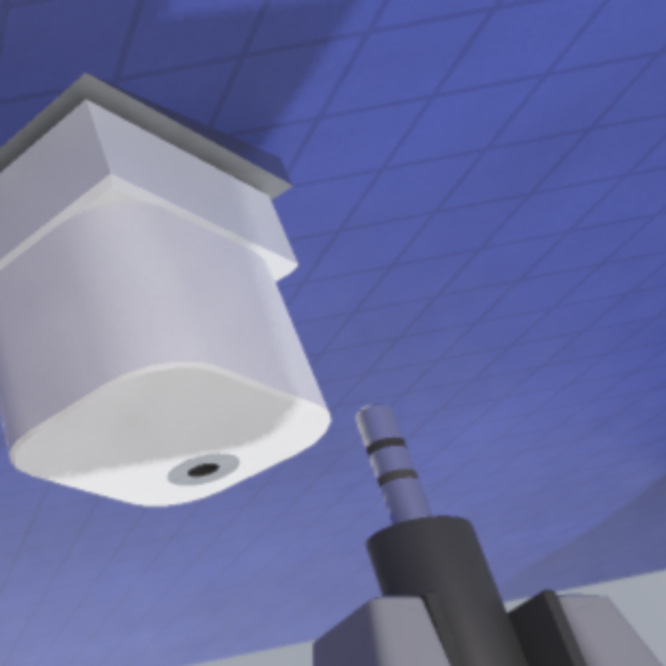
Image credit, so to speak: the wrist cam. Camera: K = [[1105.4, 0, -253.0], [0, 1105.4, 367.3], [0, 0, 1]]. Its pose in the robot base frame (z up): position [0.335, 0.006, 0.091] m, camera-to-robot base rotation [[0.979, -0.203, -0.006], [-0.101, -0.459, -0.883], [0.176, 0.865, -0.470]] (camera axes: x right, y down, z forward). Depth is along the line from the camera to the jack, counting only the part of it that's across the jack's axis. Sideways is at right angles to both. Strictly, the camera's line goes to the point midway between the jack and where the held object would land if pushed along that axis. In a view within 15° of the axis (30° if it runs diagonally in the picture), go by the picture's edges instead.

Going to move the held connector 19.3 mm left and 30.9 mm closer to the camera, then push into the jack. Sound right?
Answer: Not yet. That move goes the wrong way. Tilt the held connector's tail end 3° right, pivoting on its leading end. Move the held connector 19.3 mm left and 30.9 mm farther from the camera. Then guide it straight in.
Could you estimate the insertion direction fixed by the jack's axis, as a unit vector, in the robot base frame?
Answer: [0.10, -0.08, -0.99]
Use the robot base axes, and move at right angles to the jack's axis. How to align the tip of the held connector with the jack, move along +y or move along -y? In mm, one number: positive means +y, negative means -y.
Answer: -36.0
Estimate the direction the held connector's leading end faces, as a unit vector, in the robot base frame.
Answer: [0.16, -0.09, -0.98]
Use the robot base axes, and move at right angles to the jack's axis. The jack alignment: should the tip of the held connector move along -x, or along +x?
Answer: -x
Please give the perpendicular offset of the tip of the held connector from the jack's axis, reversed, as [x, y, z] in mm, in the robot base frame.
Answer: [-5.3, -36.0, 2.4]
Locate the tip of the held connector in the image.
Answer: (372, 409)
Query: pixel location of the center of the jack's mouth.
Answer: (203, 469)
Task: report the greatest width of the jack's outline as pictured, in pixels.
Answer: 33 px
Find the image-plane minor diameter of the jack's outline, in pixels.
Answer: 12 px
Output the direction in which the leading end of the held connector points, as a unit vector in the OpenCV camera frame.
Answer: [-0.01, -0.84, 0.54]
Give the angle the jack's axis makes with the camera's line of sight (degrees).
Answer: 67°
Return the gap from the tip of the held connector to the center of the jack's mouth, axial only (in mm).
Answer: 11.9 mm
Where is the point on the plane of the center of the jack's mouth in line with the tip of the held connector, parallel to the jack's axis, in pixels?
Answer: (331, 314)
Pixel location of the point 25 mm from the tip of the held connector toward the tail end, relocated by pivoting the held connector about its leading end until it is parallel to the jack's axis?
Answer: (476, 647)
